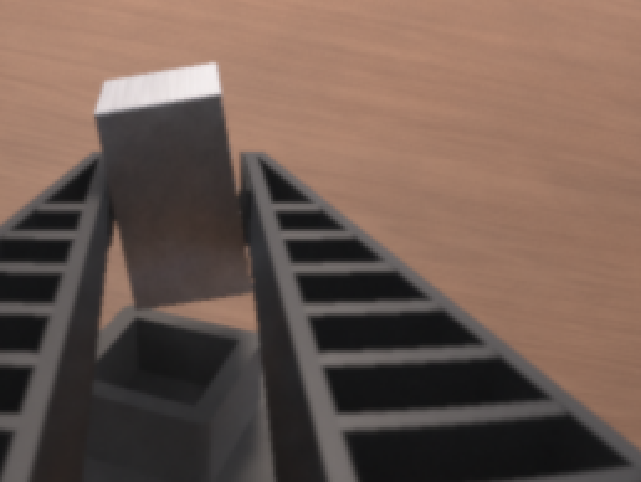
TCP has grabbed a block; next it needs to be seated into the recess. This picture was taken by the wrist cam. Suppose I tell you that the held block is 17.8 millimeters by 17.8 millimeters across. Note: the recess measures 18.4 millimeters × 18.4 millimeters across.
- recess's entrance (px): (163, 358)
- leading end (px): (193, 276)
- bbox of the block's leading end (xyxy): [135, 243, 253, 311]
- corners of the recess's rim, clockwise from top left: (135, 316), (239, 340), (195, 407), (82, 376)
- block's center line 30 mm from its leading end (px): (160, 95)
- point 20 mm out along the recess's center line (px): (160, 246)
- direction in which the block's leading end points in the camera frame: [0.17, 0.95, 0.26]
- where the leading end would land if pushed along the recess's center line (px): (193, 326)
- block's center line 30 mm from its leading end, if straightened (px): (192, 96)

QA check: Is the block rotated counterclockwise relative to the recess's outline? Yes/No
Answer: Yes

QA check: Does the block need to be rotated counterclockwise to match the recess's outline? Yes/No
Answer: No

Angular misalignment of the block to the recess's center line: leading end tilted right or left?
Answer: right

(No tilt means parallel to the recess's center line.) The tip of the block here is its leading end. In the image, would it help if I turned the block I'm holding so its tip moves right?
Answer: No

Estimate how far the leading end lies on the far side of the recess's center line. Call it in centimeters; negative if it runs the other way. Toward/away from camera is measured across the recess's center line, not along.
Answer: 0.89

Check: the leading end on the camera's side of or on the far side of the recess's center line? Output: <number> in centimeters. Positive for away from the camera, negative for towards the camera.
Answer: 0.89

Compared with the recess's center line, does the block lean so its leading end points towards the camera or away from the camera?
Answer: towards
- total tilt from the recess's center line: 10°
